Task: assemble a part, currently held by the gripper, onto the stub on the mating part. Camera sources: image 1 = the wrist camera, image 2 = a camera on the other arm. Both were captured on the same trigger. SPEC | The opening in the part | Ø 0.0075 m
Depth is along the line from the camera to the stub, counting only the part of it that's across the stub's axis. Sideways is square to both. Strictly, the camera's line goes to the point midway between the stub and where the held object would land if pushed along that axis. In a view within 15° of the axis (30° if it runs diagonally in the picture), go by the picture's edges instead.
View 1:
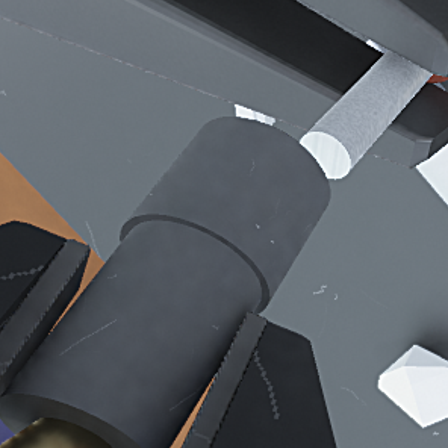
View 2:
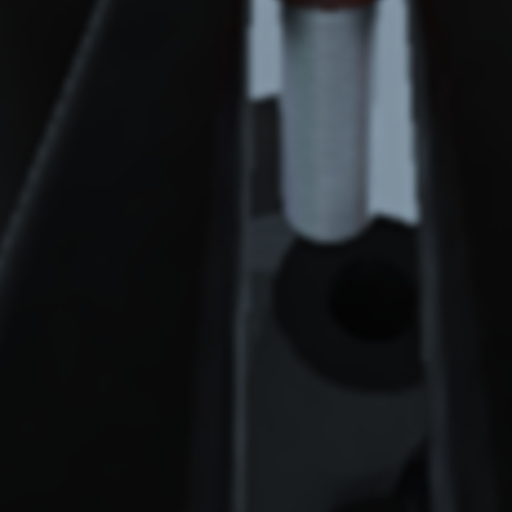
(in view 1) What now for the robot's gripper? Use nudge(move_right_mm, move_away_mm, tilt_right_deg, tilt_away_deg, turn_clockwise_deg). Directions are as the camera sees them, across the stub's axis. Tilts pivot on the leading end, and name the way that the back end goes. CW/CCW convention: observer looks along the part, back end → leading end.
nudge(3.9, 1.9, -8, -5, 0)
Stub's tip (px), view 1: (324, 155)
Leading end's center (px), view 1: (265, 169)
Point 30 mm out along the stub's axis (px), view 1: (181, 311)
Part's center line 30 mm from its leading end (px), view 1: (116, 383)
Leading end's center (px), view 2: (373, 299)
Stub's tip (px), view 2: (329, 201)
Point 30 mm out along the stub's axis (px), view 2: (329, 395)
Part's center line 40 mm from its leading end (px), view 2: (304, 495)
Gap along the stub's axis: 10.0 mm
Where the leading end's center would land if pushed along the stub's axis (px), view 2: (374, 230)
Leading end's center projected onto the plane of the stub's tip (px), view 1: (308, 126)
